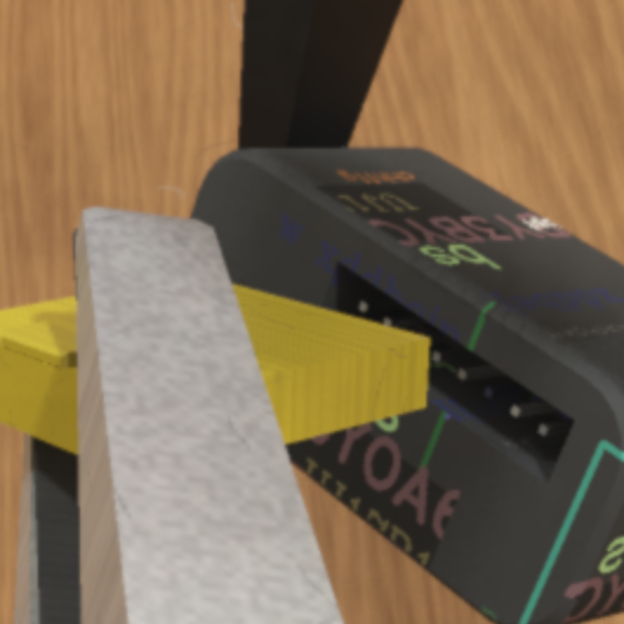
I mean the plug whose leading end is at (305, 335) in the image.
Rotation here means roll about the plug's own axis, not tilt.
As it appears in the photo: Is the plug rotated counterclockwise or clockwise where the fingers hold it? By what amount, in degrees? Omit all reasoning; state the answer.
counterclockwise, 31 deg

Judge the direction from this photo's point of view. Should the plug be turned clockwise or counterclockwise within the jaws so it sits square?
clockwise
